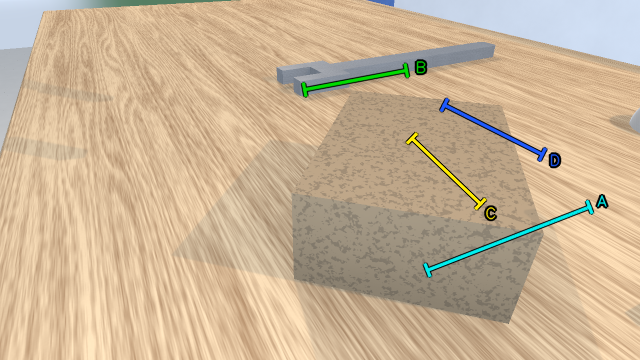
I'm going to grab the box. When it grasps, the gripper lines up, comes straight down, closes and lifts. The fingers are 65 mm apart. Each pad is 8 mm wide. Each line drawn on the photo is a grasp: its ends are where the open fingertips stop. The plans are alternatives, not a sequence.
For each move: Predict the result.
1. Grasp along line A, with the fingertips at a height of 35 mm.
It slips out as the fingers close.
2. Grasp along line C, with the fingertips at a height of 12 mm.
A finger hits the box on the way in.
